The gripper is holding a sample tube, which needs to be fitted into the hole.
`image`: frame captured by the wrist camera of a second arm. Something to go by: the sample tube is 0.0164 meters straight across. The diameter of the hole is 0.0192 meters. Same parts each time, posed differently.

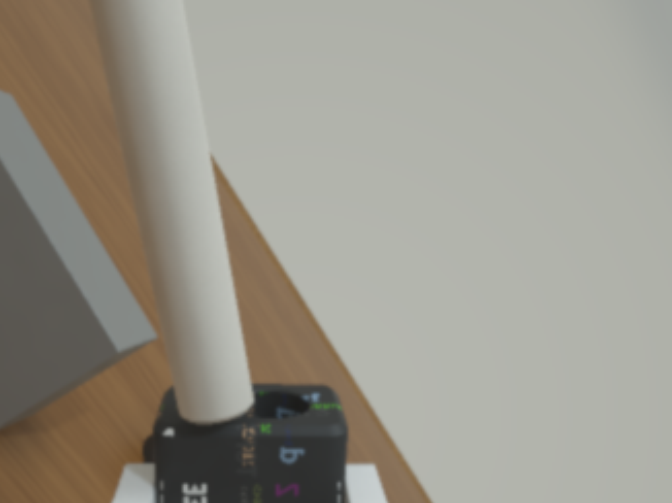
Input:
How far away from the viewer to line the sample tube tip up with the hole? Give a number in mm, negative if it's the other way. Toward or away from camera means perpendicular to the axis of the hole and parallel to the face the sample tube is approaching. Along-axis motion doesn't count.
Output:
12.9

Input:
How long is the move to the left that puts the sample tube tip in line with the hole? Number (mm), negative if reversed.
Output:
-12.1

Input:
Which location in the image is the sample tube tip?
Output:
(217, 409)

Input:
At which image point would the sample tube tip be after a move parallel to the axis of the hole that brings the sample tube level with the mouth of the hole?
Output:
(217, 423)

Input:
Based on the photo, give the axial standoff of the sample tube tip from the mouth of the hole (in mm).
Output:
3.2 mm

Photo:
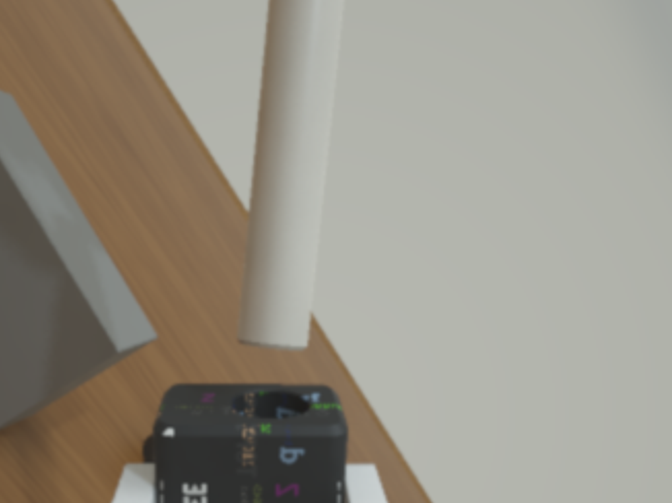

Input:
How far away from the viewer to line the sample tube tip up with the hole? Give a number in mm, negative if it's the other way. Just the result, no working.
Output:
0.0

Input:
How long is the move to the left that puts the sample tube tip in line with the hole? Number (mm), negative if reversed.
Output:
0.0

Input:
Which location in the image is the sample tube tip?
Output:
(271, 346)

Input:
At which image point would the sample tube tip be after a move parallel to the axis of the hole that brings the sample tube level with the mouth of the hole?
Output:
(270, 403)

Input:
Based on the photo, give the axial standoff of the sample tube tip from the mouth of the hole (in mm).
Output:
13.9 mm

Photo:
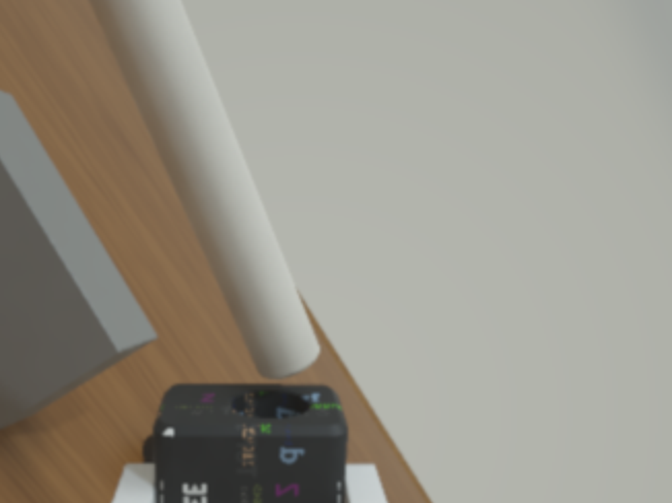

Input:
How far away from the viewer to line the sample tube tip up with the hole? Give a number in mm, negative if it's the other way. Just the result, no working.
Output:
-9.4

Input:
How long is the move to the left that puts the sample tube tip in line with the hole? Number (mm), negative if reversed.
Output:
4.4

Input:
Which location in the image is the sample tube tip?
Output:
(289, 362)

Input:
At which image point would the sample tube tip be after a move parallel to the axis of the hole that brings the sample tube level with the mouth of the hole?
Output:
(289, 390)

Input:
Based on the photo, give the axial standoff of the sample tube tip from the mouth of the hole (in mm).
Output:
7.3 mm

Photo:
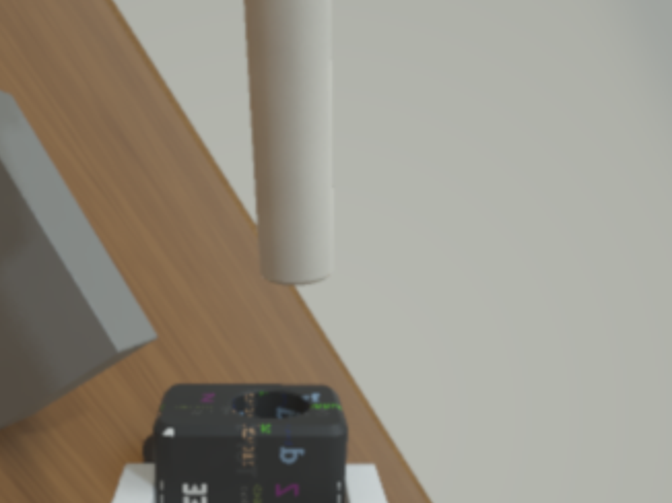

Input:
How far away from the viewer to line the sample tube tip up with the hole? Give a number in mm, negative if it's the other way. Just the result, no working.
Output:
0.7

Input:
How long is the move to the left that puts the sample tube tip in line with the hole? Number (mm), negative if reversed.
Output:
5.3

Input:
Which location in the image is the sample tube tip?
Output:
(296, 274)

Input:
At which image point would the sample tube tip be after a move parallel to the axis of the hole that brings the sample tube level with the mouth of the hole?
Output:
(292, 404)

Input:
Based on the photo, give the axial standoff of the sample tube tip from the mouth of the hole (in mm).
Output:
31.0 mm

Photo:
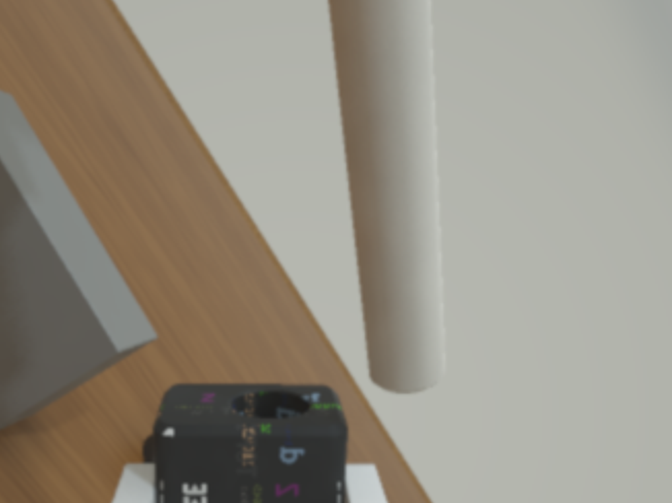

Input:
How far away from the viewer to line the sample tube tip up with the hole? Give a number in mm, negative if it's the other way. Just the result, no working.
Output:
11.2

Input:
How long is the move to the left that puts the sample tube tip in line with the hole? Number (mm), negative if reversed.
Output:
30.6

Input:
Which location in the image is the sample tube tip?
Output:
(407, 374)

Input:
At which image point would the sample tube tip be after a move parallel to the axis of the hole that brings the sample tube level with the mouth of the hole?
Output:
(402, 427)

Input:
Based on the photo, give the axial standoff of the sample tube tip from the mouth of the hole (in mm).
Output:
12.3 mm

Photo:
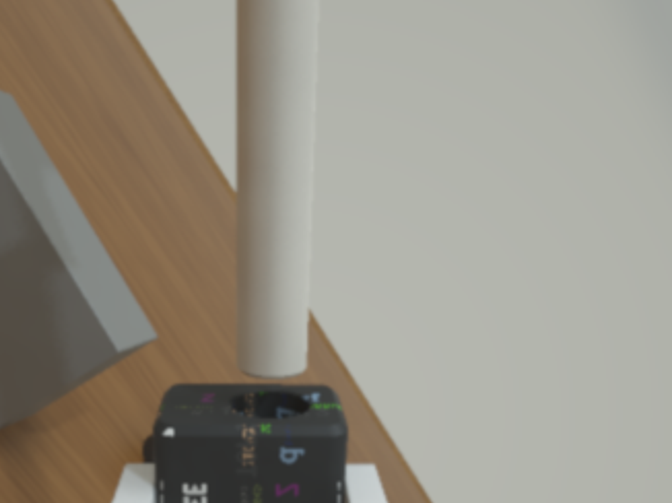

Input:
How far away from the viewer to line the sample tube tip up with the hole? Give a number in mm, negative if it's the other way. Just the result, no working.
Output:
0.0

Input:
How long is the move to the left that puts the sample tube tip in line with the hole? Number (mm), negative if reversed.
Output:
0.0

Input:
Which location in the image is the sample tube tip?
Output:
(271, 369)

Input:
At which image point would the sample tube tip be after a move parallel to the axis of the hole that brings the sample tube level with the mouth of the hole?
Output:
(270, 403)

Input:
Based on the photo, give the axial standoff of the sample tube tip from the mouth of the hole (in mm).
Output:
8.4 mm

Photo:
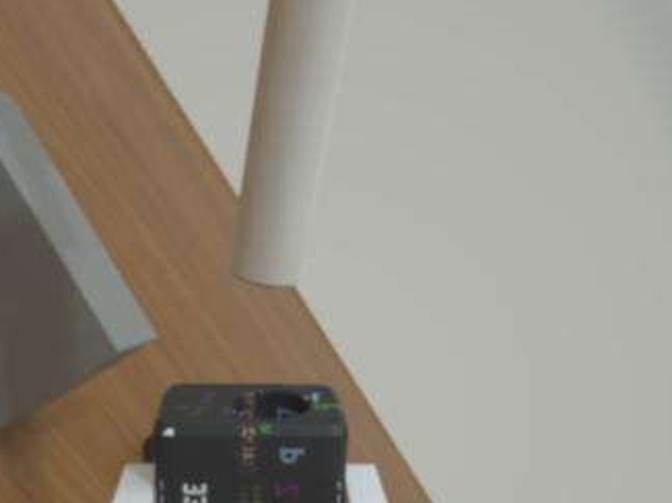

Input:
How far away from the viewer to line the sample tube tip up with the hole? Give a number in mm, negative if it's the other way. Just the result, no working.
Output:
-1.9

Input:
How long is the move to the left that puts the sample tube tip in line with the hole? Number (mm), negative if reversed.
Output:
-2.0

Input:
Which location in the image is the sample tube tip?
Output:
(263, 277)

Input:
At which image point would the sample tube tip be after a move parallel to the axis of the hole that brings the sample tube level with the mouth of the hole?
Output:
(262, 400)

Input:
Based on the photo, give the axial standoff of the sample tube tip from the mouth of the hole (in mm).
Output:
29.5 mm
